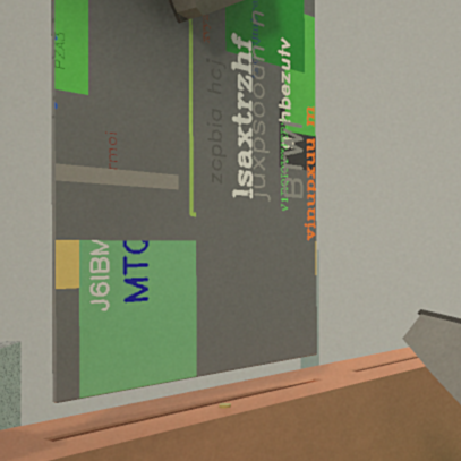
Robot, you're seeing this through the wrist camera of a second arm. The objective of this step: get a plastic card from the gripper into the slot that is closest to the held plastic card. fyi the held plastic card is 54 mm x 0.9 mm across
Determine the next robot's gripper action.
It's lined up and straight, so slide it straight in.
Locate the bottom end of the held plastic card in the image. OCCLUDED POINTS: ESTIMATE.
(208, 374)
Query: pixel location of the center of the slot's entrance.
(208, 403)
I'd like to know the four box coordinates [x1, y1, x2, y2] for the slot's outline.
[47, 378, 320, 440]
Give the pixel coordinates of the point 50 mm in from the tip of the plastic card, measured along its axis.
(206, 78)
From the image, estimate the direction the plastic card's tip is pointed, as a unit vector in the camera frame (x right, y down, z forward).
[0.01, 1.00, -0.01]
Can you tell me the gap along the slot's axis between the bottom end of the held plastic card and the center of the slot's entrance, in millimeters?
4.9 mm
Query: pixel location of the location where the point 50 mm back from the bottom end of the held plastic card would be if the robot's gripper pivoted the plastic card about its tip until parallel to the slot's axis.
(208, 78)
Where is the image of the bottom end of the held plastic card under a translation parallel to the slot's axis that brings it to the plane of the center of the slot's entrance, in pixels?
(208, 403)
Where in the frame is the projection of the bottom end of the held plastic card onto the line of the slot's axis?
(208, 374)
